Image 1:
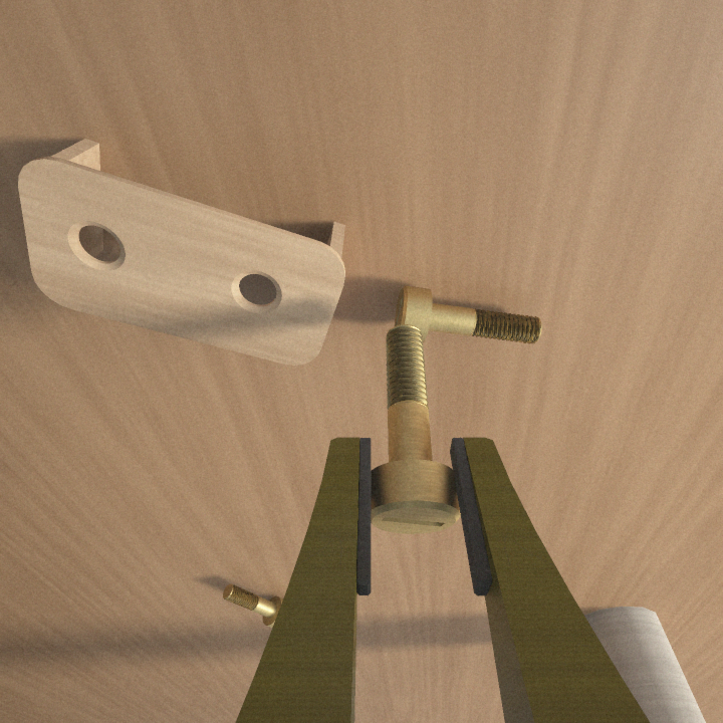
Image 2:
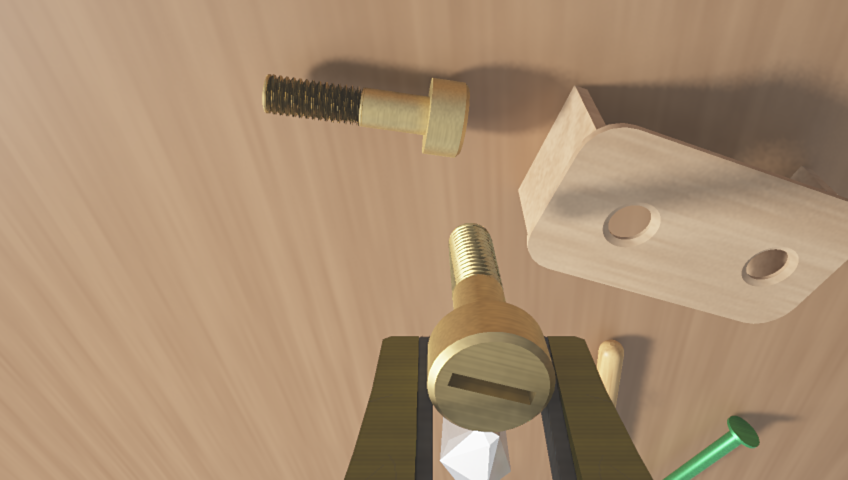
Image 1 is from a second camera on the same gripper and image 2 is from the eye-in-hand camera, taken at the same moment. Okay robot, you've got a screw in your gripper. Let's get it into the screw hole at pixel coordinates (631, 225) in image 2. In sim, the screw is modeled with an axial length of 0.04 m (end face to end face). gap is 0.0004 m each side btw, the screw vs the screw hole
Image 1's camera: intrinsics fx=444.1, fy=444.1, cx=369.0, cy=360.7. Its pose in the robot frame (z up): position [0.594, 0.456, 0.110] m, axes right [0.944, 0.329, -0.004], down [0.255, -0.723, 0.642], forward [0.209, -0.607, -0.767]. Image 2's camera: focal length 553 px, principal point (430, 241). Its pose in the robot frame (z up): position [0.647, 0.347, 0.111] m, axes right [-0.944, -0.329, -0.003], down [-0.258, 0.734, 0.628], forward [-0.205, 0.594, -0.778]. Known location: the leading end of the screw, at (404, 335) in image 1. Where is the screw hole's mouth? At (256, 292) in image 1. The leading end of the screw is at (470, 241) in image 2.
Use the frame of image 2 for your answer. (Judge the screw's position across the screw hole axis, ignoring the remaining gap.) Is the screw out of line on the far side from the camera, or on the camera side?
On the camera side, 15.2 mm.

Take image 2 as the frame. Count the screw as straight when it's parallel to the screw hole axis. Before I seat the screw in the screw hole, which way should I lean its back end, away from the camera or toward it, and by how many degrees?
Away from the camera, by 12 degrees.

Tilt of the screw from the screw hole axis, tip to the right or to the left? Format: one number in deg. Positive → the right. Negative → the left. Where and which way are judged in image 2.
-5

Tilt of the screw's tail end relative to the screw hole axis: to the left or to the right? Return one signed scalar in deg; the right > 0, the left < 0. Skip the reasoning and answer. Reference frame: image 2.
5

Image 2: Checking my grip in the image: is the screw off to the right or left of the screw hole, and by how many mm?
Left, 29.8 mm

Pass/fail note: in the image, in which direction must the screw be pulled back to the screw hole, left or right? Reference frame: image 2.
Right
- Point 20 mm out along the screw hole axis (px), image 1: (236, 346)
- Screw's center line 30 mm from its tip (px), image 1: (410, 466)
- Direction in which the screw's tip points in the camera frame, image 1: [0.01, -0.80, 0.60]
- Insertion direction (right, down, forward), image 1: [0.00, -0.64, 0.77]
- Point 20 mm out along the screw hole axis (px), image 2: (663, 295)
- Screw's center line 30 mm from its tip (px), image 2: (484, 340)
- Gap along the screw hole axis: 10.5 mm
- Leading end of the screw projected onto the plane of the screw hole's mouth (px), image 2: (467, 208)
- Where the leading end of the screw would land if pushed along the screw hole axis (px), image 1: (401, 308)

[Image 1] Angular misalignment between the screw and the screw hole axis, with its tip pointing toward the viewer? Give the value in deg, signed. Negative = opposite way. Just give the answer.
13

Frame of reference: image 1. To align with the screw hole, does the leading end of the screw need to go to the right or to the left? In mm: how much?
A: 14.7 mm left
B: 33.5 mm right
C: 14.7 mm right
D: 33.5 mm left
D

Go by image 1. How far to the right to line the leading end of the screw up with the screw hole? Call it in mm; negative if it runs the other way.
-33.5
